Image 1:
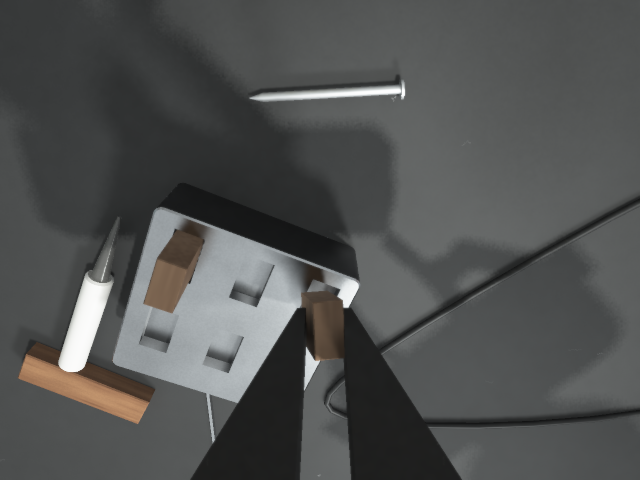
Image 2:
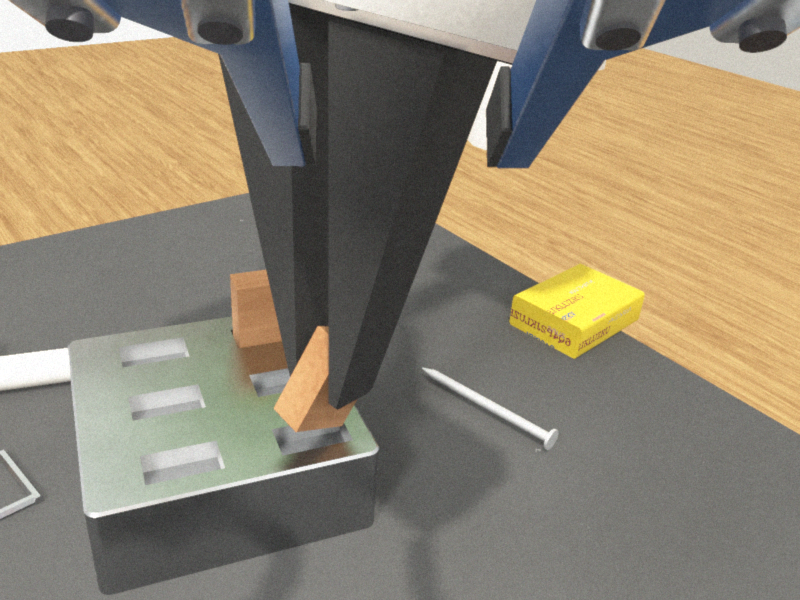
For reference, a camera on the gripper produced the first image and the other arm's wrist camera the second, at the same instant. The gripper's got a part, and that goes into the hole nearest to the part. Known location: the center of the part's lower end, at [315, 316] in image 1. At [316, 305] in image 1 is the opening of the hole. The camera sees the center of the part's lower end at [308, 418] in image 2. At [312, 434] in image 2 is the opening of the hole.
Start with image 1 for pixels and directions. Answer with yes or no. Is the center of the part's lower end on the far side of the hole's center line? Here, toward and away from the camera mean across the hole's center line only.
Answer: Yes
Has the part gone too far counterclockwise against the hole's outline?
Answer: Yes
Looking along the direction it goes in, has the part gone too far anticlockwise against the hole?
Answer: Yes
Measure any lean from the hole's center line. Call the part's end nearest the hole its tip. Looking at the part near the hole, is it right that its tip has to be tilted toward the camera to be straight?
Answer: Yes
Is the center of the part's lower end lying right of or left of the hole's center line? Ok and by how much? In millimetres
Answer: Left, 1 mm
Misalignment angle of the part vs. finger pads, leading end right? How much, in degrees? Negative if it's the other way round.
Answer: -10
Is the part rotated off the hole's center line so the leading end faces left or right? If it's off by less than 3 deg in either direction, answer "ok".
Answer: Left
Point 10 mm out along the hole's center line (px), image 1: [316, 319]
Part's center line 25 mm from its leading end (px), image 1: [327, 328]
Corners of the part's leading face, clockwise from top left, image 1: [300, 292], [327, 290], [329, 339], [303, 342]
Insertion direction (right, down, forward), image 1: [0.00, -0.42, 0.91]
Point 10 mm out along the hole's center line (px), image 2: [312, 407]
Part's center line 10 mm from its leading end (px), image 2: [323, 390]
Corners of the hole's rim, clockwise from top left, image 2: [271, 429], [339, 415], [353, 440], [282, 455]
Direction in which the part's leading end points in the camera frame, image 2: [-0.47, 0.83, 0.30]
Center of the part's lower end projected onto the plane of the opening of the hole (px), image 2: [308, 435]
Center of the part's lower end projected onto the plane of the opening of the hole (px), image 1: [315, 307]
